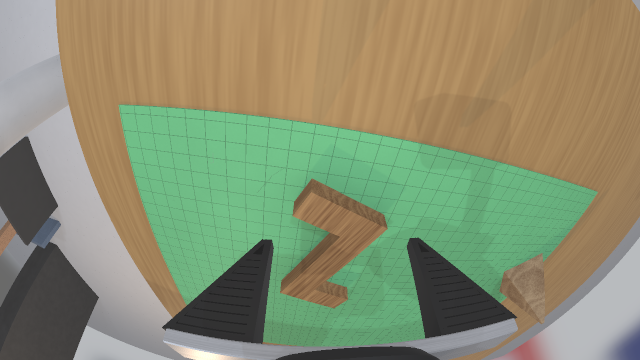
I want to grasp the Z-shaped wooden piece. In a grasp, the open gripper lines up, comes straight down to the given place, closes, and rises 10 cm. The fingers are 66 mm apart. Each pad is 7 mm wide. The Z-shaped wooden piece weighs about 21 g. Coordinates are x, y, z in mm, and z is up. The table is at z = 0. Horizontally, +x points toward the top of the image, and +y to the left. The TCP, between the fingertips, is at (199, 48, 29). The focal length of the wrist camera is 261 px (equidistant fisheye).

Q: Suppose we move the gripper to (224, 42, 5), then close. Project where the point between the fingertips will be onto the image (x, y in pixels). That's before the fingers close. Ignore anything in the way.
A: (354, 172)

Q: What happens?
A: The fingers miss it, and close on air.

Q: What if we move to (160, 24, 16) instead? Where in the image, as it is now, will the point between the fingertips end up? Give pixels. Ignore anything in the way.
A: (374, 267)

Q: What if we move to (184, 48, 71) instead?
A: (344, 338)

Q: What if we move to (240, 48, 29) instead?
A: (347, 173)
